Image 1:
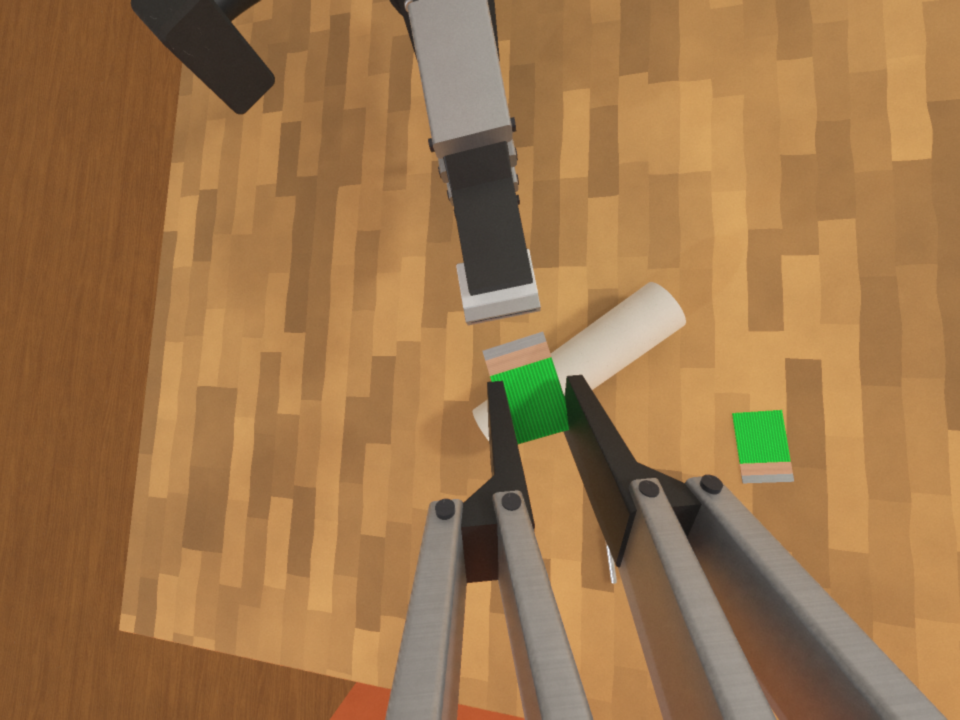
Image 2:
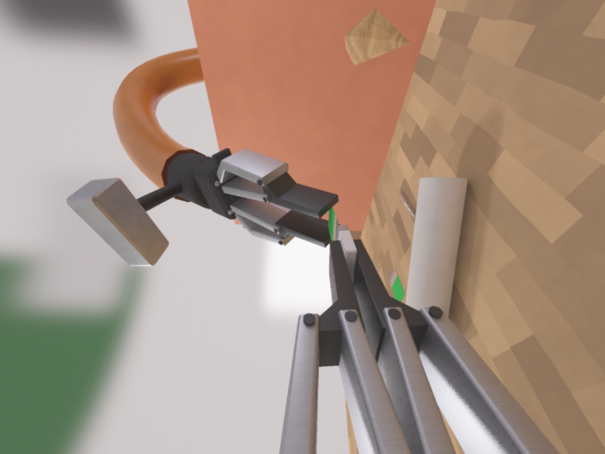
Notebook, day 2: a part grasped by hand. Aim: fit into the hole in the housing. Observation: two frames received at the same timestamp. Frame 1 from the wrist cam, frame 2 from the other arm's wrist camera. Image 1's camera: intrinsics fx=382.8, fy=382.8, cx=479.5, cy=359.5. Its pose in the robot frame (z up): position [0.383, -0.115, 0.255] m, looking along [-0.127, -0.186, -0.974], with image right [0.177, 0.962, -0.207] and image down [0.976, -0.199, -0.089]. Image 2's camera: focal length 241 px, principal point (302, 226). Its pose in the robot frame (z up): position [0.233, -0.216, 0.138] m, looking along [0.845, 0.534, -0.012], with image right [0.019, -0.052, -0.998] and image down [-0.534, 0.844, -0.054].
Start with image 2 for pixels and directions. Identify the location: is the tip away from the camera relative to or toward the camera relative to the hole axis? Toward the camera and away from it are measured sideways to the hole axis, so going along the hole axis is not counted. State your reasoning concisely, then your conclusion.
Image 2: tip at (336, 237), hole at (341, 245)
Image 1: tip at (512, 341), hole at (503, 316)
Let g be the gap along the axis, d the offset away from image 2's camera, and s the offset to the right in image 2
s ≈ -1.4 mm
In image 2 it looks 5.4 mm out along the axis: 0.62 g - 0.78 d - 0.01 s = 5.4
In image 1 it looks 9.7 mm out along the axis: 0.96 g + 0.07 d + 0.27 s = 9.7
Solving: g = 10.4 mm, d = 1.4 mm
Final answer: away
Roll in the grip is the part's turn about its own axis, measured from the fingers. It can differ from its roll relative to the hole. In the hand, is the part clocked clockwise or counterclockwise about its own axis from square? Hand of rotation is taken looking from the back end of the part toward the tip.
counterclockwise
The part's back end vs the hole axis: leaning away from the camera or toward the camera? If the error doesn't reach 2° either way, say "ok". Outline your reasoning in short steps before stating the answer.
Tip at (336, 237)
30 mm back along its center line: (330, 218)
If it were straight, that would be at (330, 214)
The difference has a component of 3.8 px away from the camera
At about 1.14 px/mm, that's 3.8 / 1.14 = 3.3 mm
Its back end leans asin(3.3 / 30) = 6° that way, so its tip points toward the camera
Final answer: away
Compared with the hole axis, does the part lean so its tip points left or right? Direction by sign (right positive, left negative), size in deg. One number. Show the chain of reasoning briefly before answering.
Tip at (336, 237)
30 mm back along its center line: (330, 218)
If it were straight, that would be at (330, 214)
The difference has a component of 1.3 px left
At about 1.34 px/mm, that's 1.3 / 1.34 = 1.0 mm
Its back end leans asin(1.0 / 30) = 2° that way, so its tip points right
Final answer: +2
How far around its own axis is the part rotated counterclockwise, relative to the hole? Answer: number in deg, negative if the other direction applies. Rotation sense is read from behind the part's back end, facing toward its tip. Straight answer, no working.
+2
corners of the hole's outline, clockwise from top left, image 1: (470, 322), (535, 309), (535, 310), (471, 323)
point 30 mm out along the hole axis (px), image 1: (517, 393)
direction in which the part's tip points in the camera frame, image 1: [-0.28, -0.94, 0.20]
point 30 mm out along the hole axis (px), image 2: (333, 219)
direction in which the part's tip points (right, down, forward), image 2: [0.04, 0.44, -0.90]
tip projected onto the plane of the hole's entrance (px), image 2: (339, 247)
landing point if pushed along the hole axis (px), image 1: (507, 314)
